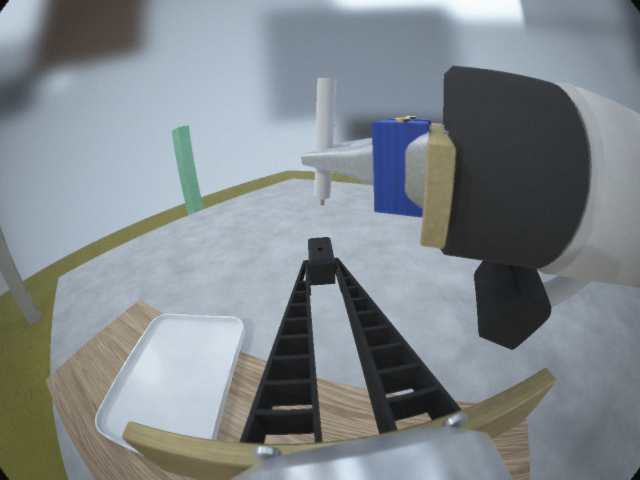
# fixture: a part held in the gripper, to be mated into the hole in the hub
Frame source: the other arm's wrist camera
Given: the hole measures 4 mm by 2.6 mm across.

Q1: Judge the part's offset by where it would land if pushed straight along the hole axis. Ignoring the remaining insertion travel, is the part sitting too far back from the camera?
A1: No.
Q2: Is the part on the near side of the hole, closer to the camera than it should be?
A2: Yes
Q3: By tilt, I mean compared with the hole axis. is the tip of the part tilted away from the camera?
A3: yes
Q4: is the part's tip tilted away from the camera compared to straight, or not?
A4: yes
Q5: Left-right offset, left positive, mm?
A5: -2.1 mm
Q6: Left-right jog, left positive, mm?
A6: 2.1 mm
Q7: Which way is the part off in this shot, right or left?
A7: It's off to the right.
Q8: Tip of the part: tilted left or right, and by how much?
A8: Left by 4°
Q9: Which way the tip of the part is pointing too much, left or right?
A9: It points too much to the left.
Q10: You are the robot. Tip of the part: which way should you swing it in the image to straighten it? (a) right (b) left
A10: a
